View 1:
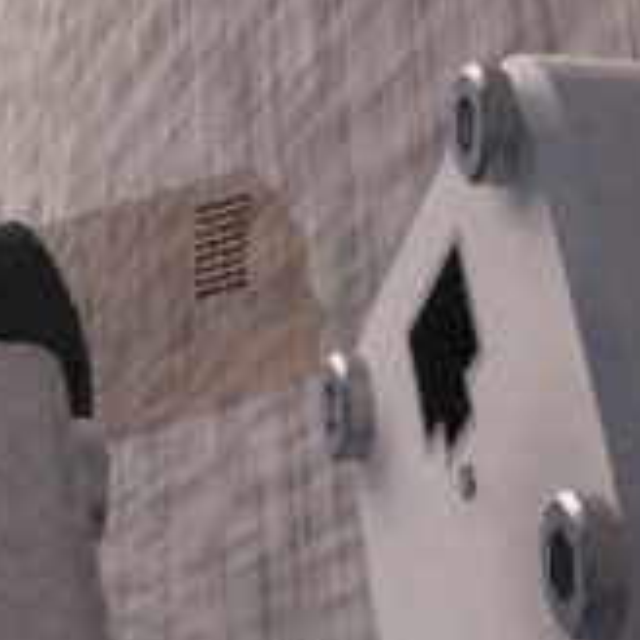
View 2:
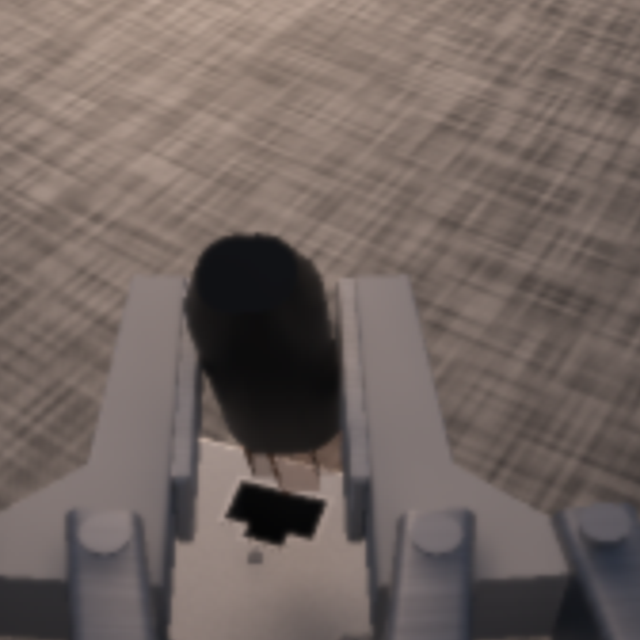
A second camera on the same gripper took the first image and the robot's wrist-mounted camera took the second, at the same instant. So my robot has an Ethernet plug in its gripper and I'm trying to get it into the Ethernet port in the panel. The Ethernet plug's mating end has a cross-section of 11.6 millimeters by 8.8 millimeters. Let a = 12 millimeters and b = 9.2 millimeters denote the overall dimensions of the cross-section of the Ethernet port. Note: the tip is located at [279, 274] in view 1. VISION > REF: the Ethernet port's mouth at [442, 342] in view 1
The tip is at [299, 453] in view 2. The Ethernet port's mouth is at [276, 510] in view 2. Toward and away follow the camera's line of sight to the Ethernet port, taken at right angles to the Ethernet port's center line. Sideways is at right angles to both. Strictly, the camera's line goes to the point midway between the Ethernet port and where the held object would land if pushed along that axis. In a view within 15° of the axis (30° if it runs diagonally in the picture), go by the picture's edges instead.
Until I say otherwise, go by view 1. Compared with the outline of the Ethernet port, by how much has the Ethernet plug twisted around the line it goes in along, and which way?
Anticlockwise, 18°.
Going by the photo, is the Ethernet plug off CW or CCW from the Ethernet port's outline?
It's off 18° CCW.
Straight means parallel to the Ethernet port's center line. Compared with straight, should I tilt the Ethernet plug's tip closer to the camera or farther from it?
Closer to the camera.
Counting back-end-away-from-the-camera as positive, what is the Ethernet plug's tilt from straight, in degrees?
-8 degrees
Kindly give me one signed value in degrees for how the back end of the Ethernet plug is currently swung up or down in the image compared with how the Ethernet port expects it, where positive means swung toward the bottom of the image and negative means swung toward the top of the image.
+17°
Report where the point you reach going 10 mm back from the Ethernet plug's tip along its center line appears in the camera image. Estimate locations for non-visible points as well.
[129, 318]
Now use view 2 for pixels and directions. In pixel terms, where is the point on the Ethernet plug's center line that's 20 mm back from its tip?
[281, 391]
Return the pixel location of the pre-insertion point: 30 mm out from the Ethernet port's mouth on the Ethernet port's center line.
[276, 358]
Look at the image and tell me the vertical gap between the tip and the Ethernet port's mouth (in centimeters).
1.02
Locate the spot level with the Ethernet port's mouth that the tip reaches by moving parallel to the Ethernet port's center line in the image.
[298, 500]
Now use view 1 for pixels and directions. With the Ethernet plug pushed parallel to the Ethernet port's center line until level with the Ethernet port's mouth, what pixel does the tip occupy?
[444, 284]
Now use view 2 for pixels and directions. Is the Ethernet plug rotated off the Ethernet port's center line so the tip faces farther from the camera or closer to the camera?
farther
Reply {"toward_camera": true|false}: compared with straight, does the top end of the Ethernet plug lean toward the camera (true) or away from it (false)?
{"toward_camera": true}
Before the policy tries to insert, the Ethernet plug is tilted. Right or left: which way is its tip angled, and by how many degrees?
Right, 7 degrees
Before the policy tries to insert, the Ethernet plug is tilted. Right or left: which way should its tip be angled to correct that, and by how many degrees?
Left, 7 degrees
